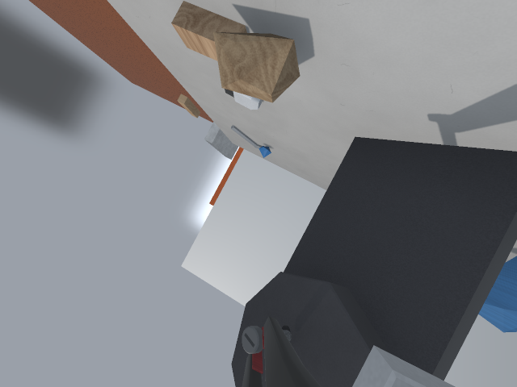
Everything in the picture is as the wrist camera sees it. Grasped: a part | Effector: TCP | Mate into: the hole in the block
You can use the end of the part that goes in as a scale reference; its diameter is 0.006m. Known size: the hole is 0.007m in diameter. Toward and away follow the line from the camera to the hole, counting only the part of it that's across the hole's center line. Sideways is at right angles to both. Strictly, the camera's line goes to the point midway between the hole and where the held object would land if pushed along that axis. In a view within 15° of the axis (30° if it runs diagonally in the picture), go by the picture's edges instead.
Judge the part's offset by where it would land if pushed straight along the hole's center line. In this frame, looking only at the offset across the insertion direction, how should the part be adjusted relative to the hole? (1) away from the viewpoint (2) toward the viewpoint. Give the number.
1
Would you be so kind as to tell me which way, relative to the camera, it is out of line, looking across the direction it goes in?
Toward the camera
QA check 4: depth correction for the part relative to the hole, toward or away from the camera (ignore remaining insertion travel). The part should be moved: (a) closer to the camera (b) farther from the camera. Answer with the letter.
b
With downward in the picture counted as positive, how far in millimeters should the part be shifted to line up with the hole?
-2.0 mm
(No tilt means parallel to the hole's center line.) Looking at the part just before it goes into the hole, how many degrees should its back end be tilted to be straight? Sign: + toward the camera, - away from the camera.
-5°
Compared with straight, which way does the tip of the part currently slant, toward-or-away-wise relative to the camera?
Away from the camera
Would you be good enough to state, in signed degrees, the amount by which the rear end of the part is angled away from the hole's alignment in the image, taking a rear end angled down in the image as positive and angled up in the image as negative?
+5°
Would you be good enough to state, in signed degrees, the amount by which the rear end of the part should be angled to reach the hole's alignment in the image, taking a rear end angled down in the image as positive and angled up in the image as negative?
-5°
